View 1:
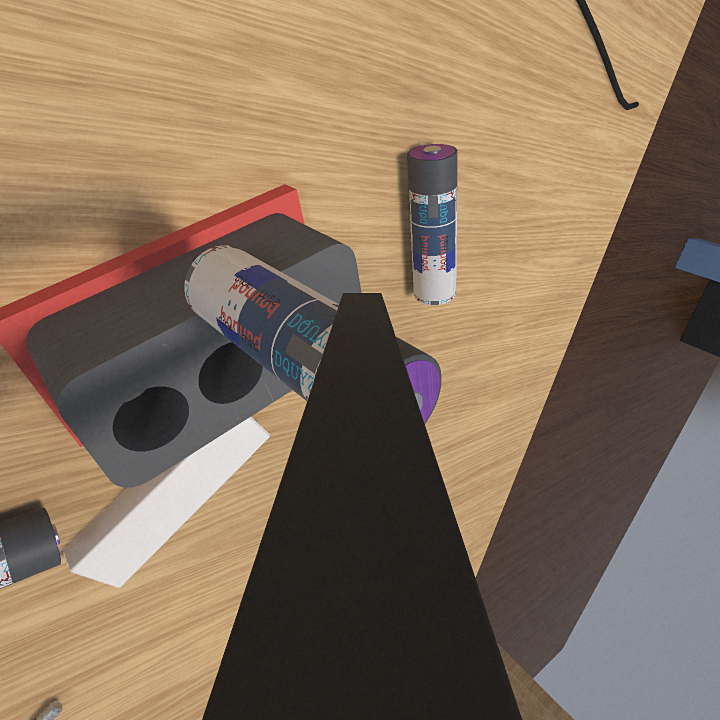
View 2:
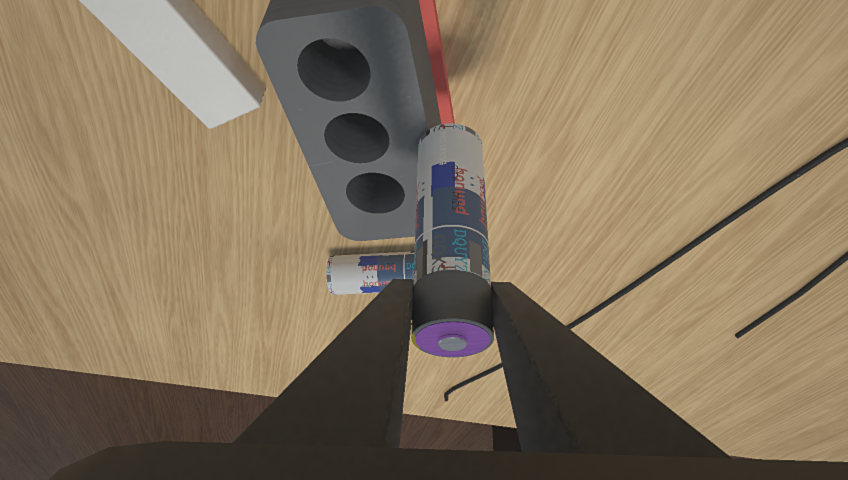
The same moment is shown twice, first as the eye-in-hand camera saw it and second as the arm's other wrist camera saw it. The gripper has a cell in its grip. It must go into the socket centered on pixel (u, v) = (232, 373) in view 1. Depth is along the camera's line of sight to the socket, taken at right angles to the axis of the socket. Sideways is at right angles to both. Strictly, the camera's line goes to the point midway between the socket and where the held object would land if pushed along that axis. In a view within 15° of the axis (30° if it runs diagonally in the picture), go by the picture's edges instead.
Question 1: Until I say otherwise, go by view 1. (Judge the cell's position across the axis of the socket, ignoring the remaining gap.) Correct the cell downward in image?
Yes
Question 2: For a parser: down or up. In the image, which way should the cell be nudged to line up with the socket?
down
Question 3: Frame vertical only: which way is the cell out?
Toward the top
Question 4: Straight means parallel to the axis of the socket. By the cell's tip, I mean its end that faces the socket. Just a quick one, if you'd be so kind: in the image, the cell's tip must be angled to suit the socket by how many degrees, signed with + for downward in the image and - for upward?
-2.2°
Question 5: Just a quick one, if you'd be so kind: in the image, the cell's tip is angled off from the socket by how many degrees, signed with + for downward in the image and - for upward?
+2.2°
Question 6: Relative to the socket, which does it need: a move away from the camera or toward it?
away
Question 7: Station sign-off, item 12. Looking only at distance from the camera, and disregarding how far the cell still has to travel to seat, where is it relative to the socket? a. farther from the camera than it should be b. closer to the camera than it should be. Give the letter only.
b
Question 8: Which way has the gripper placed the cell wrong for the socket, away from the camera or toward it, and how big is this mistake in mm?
Toward the camera, 25.6 mm.
